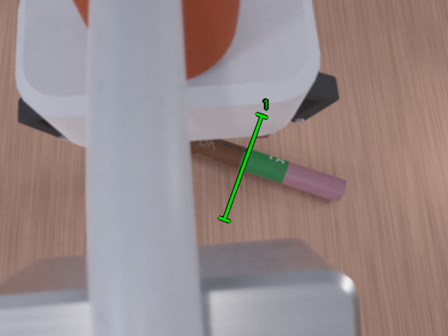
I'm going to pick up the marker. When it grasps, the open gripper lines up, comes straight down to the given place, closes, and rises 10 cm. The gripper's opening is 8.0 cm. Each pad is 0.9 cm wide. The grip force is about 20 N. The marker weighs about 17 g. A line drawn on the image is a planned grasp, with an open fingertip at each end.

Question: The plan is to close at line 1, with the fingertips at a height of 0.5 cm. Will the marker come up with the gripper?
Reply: Yes
